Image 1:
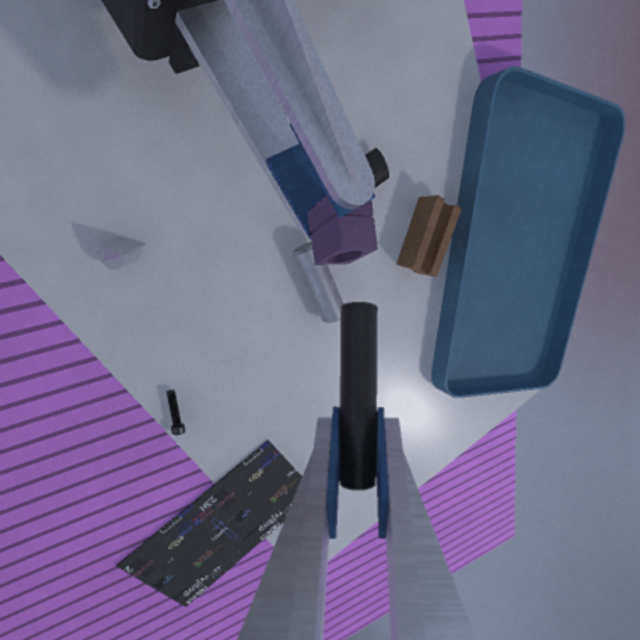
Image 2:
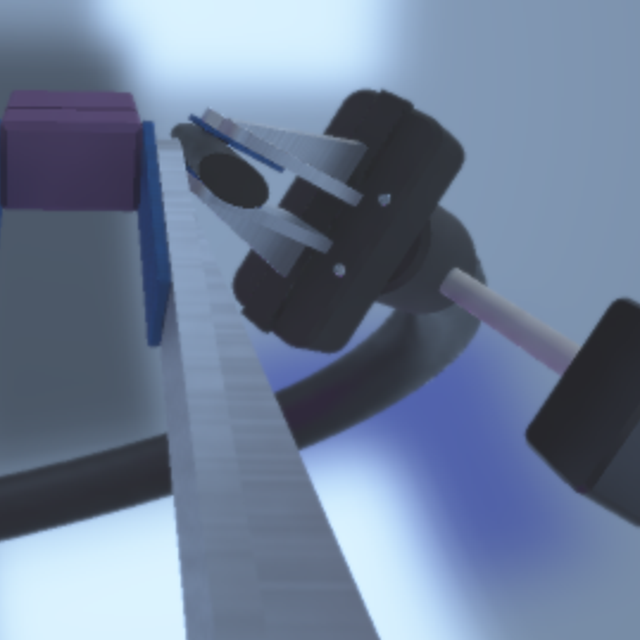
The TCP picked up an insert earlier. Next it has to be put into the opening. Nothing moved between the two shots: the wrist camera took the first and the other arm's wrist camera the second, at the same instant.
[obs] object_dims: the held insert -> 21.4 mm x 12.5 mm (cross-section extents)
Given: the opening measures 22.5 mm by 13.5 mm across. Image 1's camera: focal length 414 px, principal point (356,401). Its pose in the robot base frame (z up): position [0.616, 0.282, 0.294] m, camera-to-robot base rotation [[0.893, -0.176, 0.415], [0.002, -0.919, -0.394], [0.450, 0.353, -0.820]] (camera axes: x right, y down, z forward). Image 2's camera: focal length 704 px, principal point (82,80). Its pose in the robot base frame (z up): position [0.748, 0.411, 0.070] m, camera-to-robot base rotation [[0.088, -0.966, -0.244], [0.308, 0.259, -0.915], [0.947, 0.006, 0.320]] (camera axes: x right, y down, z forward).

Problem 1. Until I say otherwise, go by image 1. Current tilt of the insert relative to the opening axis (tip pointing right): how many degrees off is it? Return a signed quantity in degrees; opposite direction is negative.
8

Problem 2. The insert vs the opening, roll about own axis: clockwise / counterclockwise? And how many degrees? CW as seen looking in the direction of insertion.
Counterclockwise, 30°

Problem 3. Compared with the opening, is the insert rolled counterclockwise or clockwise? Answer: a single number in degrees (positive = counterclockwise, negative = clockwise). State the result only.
30

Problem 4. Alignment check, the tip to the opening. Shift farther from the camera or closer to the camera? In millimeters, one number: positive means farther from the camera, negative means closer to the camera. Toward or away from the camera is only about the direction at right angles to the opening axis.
49.6

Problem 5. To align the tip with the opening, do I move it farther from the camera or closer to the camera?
Farther

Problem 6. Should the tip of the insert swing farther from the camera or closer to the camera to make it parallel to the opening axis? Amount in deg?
Closer, 5°

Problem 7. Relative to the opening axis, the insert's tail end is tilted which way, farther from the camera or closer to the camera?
Closer

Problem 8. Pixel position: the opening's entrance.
(345,257)

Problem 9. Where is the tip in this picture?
(359,308)

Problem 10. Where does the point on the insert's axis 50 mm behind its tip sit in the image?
(358,457)

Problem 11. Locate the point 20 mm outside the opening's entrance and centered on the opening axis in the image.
(351,303)

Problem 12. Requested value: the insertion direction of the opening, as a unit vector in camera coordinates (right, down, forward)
[-0.13, -0.98, -0.13]

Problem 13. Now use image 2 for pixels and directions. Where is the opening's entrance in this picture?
(71,130)

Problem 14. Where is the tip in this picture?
(233,180)

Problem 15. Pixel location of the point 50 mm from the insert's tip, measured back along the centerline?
(202,148)

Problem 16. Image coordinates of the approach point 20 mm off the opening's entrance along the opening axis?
(71,105)

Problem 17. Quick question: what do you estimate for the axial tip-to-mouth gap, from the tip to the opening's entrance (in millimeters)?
27.0 mm

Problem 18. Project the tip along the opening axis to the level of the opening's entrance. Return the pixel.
(259,225)

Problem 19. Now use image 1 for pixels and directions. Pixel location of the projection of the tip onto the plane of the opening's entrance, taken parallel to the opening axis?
(347,223)

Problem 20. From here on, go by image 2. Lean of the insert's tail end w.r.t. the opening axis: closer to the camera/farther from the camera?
Farther
